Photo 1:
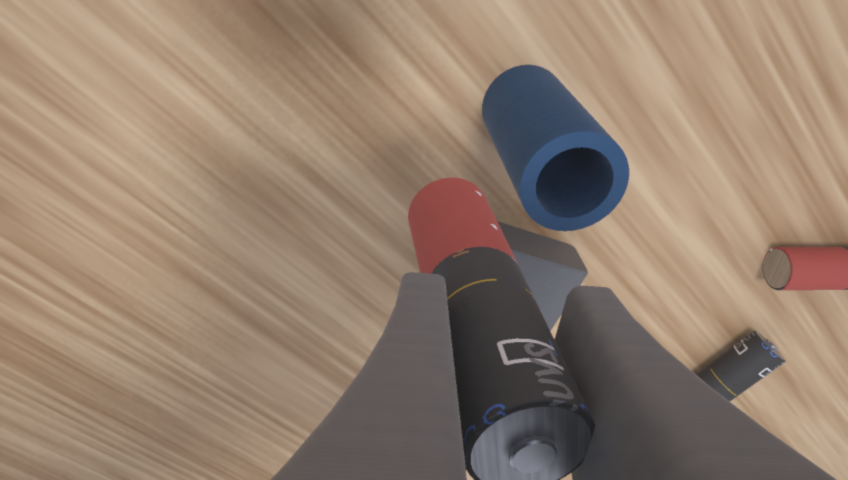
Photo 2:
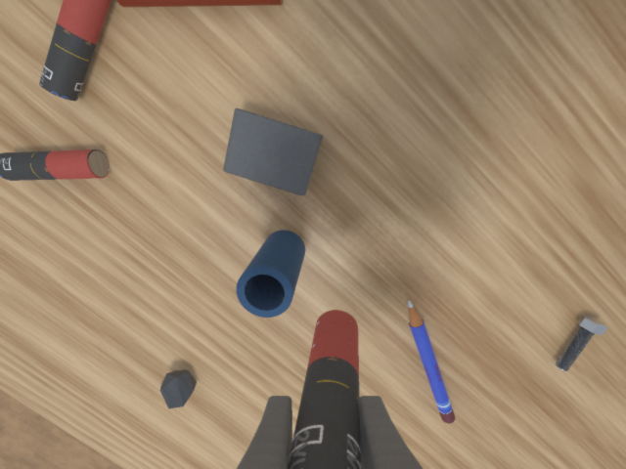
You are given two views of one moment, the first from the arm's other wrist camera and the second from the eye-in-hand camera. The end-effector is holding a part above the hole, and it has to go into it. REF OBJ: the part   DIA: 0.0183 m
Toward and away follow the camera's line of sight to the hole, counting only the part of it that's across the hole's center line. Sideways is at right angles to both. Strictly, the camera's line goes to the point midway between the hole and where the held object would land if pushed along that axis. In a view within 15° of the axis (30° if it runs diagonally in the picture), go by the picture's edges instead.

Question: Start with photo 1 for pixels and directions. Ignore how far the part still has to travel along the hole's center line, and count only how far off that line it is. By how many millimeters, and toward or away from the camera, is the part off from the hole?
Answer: 21 mm toward the camera.
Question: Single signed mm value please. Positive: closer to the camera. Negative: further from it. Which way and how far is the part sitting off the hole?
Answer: 21
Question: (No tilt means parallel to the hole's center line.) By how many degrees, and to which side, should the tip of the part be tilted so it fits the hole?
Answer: 3° to the right
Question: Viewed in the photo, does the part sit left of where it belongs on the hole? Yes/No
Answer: Yes
